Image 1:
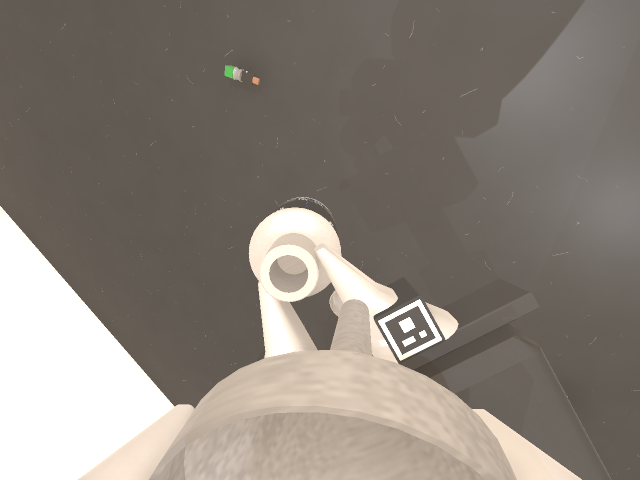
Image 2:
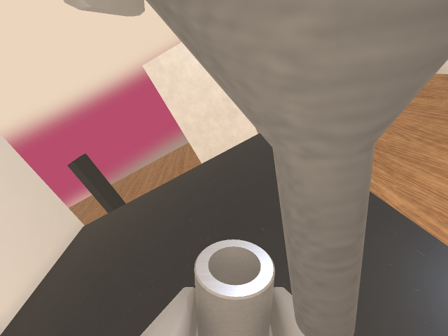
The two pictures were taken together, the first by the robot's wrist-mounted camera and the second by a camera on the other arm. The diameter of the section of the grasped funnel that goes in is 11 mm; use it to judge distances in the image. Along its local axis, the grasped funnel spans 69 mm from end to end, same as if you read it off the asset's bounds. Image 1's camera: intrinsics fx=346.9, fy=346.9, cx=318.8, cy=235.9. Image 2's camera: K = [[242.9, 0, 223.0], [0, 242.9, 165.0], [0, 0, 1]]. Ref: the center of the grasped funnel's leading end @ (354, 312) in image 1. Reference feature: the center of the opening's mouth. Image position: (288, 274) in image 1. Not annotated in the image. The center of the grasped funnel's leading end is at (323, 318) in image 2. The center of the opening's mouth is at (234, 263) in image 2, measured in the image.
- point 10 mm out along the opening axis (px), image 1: (285, 284)
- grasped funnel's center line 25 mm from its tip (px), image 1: (350, 360)
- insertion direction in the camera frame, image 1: [0.01, -0.19, 0.98]
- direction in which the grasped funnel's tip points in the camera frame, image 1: [0.14, -0.26, 0.96]
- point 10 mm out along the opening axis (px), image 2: (235, 229)
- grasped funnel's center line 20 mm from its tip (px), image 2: (321, 208)
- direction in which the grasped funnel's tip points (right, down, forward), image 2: [0.16, 0.93, 0.34]
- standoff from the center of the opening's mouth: 6.8 mm
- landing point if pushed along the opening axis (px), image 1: (352, 303)
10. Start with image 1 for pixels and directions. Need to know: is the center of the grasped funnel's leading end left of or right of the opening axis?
right
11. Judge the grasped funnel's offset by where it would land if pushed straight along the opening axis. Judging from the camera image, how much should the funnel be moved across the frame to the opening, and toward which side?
21.1 mm toward the left
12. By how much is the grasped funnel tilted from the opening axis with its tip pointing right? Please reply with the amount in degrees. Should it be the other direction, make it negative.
8
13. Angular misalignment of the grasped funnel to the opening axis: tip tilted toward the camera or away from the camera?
toward
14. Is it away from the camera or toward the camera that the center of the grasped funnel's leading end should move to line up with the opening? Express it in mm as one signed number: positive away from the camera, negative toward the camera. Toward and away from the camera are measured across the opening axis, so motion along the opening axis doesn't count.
-10.0
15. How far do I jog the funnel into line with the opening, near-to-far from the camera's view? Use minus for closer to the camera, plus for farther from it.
-10.0 mm
